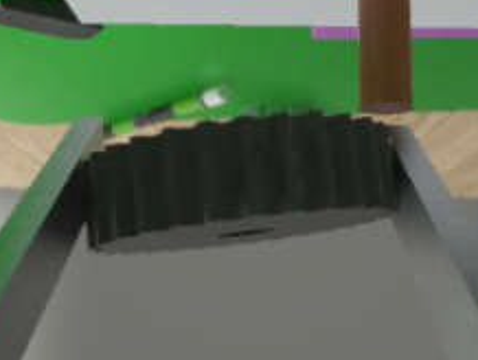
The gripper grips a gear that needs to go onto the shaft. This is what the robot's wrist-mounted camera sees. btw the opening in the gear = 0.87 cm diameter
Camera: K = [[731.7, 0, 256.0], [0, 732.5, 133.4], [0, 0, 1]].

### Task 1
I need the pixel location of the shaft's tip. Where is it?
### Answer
(385, 108)
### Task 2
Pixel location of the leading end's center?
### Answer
(235, 152)
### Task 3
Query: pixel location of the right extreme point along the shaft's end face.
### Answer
(413, 108)
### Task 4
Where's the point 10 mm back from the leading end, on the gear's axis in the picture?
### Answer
(244, 219)
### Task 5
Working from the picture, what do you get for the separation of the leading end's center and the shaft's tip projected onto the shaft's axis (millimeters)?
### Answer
8
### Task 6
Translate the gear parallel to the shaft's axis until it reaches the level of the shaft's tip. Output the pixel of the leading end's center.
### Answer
(237, 100)
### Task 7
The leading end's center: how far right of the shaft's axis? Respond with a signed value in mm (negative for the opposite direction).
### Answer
-23
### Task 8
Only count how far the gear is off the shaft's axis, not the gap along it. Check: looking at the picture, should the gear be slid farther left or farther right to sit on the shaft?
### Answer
Farther right
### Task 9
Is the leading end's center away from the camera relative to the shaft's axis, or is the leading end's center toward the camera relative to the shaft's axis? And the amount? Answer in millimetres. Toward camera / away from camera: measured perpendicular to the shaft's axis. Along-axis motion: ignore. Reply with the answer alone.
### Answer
5 mm toward
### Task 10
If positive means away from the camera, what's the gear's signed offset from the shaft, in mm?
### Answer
-5 mm
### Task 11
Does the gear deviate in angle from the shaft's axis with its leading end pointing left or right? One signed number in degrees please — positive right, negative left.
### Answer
-8.2
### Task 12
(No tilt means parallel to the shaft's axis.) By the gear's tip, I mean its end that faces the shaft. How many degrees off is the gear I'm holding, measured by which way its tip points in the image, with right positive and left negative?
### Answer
-8.2°
